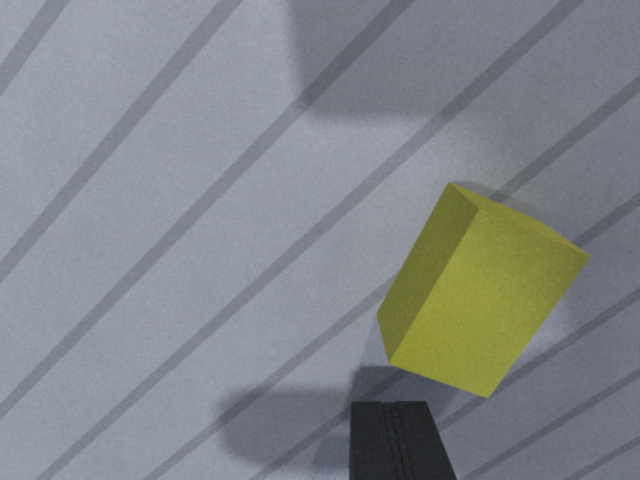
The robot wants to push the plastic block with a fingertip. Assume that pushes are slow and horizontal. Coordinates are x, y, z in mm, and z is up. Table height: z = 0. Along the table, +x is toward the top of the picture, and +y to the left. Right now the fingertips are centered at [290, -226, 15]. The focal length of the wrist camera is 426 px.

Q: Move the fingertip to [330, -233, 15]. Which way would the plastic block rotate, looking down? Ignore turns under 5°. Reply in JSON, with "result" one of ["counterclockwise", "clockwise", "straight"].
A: {"result": "clockwise"}

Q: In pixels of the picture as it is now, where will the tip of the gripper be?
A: [426, 307]

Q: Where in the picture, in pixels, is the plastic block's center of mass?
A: [468, 289]
